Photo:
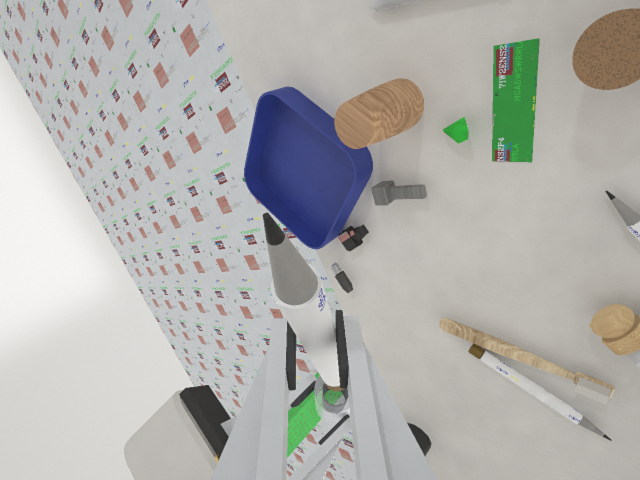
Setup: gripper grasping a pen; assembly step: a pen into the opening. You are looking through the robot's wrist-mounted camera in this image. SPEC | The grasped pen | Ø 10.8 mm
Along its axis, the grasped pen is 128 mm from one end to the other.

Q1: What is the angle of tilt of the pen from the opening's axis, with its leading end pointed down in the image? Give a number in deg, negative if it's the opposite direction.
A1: -0.3
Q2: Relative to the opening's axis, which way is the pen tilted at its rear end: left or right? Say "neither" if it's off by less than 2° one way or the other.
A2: Left
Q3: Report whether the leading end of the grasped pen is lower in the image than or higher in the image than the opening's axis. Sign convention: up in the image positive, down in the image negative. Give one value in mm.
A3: 1.7
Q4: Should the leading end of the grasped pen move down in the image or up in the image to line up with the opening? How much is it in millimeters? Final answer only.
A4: Down, 1.7 mm
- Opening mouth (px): x=335, y=390
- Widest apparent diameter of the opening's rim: 29 px
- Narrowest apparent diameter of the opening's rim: 27 px
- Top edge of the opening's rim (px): x=335, y=375
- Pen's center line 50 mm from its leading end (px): x=324, y=349
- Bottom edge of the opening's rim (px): x=336, y=404
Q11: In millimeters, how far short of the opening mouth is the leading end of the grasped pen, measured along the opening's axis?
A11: Can't tell exactly when looking along the axis: roughly 6 to 27 mm. A side view would help.
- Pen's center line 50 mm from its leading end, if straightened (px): x=342, y=348
